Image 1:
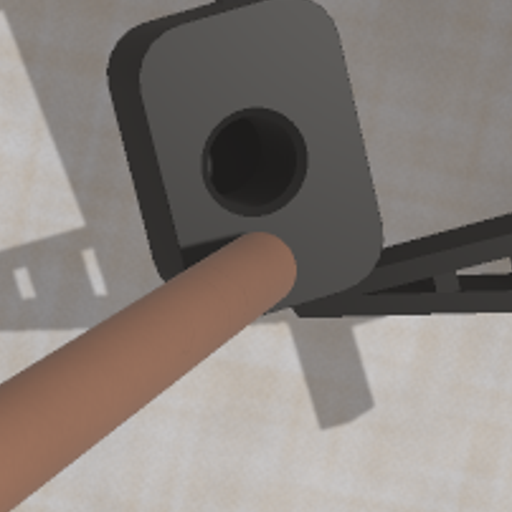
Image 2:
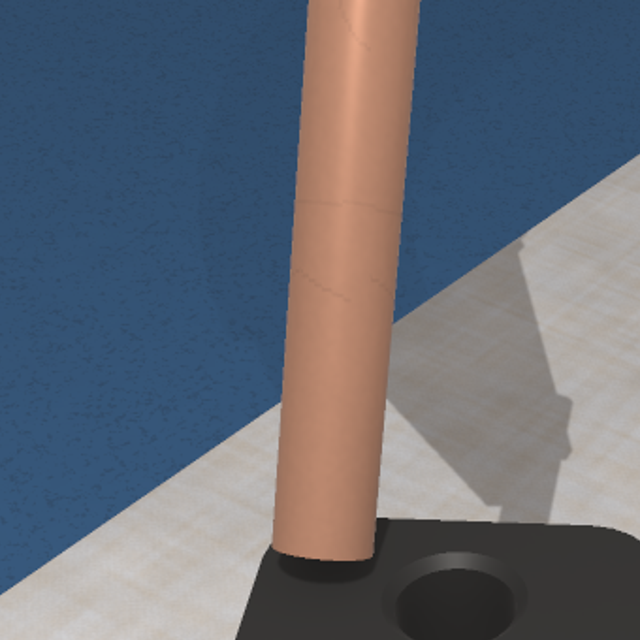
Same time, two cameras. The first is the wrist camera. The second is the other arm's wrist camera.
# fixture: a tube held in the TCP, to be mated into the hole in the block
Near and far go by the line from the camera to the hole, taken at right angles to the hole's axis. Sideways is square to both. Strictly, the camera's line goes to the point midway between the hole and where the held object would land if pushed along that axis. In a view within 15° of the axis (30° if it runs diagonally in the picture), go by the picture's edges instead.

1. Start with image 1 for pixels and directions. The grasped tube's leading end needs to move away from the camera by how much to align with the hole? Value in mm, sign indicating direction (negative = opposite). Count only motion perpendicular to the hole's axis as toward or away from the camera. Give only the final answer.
-4.8

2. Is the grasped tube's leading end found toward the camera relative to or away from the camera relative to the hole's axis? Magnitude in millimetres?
4.8 mm away

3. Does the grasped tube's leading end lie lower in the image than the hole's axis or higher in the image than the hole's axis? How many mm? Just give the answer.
11.2 mm lower

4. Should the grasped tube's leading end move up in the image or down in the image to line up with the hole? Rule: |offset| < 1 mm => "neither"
up

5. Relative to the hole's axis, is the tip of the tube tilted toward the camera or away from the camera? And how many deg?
27° away

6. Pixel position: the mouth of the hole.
x=254, y=162

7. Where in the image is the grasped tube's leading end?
x=259, y=269

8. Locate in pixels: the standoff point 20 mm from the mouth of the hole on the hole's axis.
x=306, y=178

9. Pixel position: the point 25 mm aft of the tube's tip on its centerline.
x=198, y=311

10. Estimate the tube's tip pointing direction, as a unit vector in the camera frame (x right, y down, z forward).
[0.39, -0.24, 0.89]

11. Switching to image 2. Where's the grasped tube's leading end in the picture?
x=322, y=550

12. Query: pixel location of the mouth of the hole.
x=454, y=598

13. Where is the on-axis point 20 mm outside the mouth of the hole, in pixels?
x=440, y=400

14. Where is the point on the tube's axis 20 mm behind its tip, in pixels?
x=340, y=315

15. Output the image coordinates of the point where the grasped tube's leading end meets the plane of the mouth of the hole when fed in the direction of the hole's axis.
x=325, y=571

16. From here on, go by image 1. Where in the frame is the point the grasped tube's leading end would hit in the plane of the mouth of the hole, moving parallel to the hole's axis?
x=253, y=266
